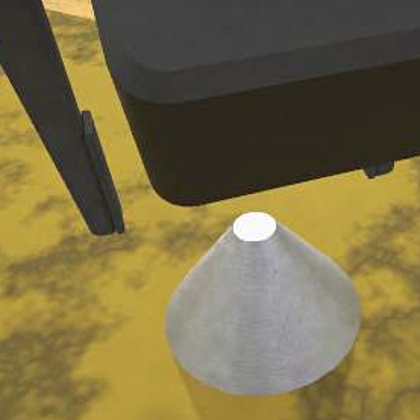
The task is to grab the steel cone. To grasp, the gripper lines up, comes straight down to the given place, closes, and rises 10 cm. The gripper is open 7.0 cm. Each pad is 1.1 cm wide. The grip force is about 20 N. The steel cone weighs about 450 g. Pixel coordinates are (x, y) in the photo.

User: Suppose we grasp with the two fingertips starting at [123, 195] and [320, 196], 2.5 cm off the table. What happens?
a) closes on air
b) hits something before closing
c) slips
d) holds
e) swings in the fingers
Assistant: a
